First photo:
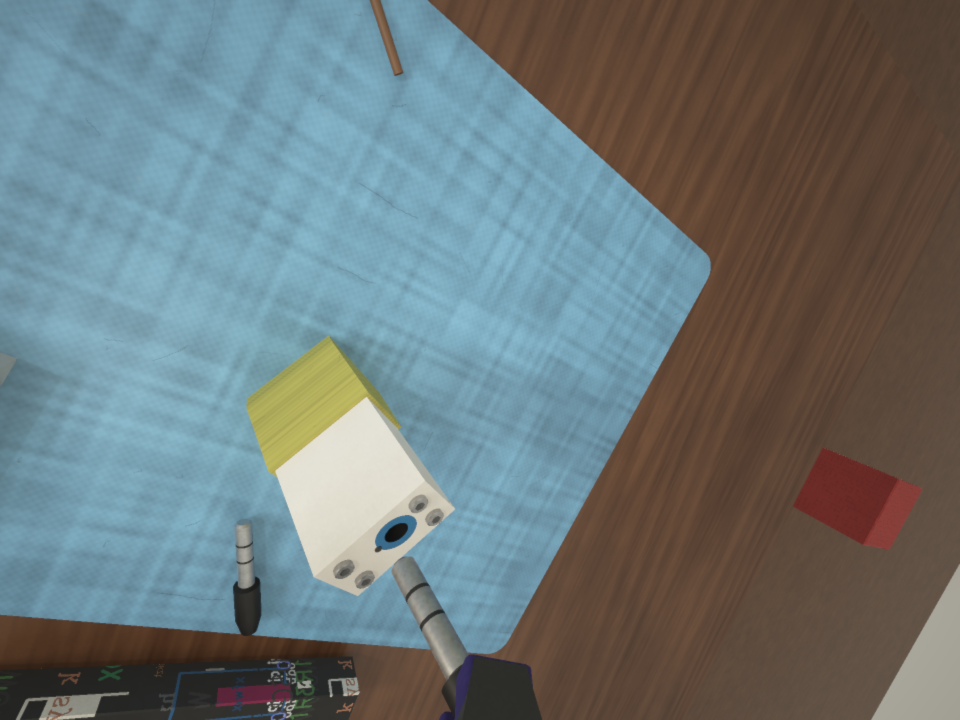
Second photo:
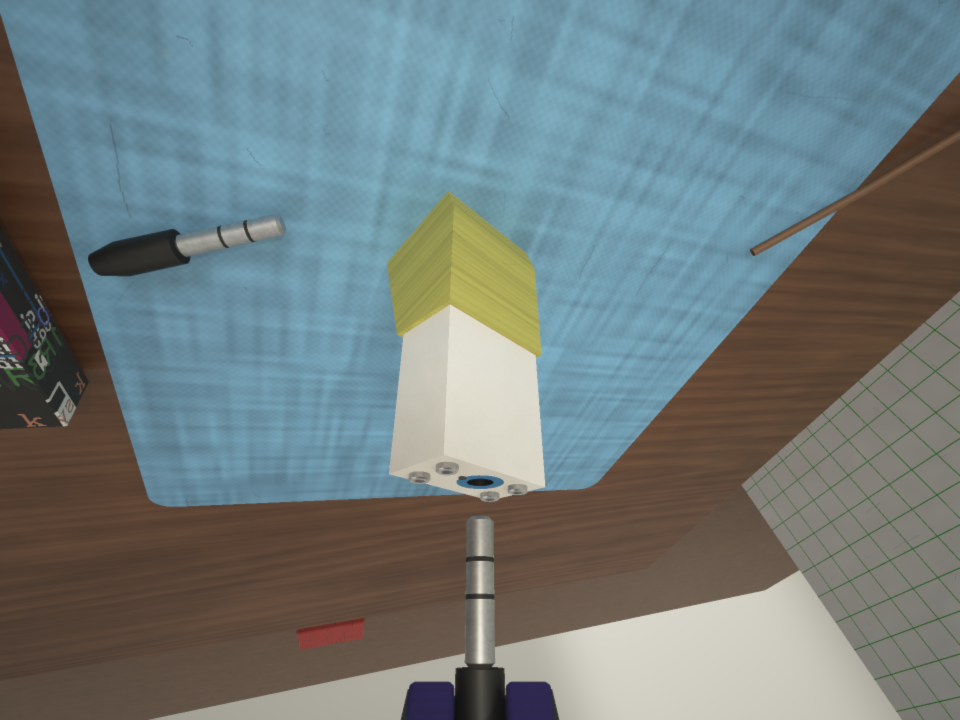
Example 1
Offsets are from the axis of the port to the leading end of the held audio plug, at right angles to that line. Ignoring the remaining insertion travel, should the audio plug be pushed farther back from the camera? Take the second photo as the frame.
Yes.
